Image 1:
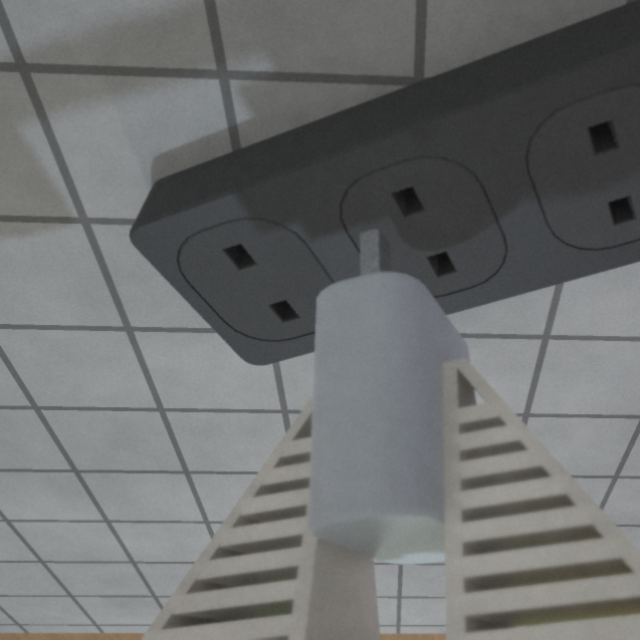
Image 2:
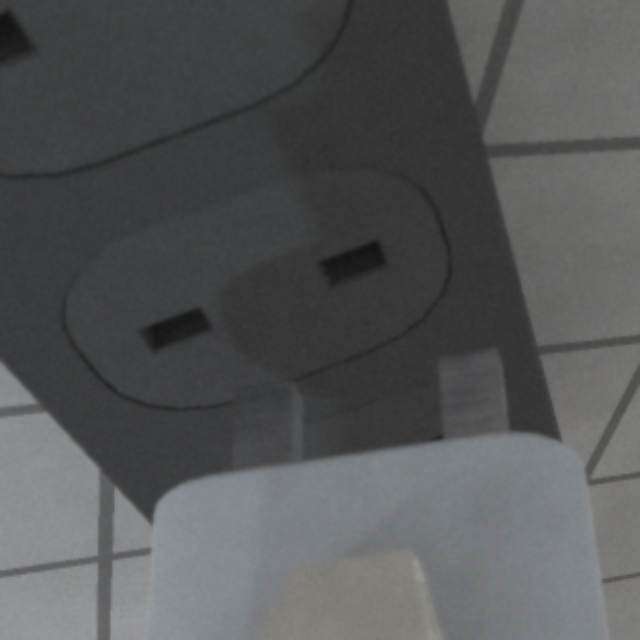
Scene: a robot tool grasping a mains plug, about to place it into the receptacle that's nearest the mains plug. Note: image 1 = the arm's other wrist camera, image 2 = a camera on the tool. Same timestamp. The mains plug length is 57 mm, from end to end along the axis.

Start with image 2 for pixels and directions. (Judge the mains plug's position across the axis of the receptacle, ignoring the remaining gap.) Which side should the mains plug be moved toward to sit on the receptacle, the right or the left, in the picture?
left

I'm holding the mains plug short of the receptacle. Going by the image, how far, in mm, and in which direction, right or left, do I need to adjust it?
8.4 mm, left

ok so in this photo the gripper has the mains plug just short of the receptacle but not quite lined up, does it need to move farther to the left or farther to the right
farther to the left

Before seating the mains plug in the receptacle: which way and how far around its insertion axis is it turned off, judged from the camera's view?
clockwise 1.5°

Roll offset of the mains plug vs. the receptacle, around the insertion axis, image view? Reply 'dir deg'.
cw 1.5

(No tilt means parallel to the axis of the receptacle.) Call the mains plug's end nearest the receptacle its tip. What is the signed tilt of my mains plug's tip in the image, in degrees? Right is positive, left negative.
13.4°

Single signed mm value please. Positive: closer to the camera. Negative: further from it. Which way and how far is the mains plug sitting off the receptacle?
4.7
